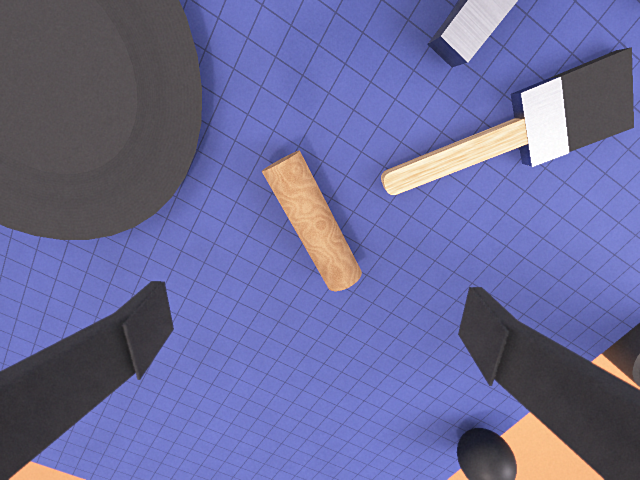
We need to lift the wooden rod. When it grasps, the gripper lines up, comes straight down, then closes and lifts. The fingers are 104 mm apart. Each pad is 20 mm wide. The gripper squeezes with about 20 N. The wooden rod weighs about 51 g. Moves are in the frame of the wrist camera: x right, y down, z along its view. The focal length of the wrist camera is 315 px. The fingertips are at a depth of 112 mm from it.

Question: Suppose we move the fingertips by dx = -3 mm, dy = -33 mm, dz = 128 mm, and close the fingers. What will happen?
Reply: It slips out of the fingers as they lift.

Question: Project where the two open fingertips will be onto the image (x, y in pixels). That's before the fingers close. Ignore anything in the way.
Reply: [245, 226] and [382, 229]
